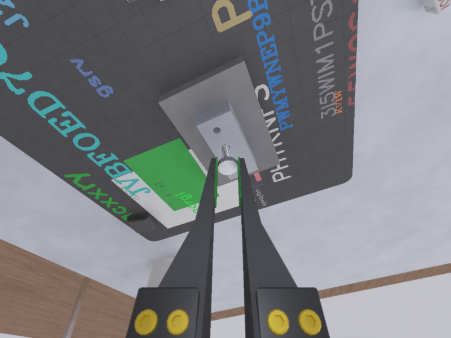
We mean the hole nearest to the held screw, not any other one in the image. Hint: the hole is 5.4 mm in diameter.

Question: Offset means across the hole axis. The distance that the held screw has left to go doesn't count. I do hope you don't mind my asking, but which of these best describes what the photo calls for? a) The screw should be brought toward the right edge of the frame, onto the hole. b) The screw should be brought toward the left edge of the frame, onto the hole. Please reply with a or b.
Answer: b

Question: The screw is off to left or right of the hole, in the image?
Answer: Right
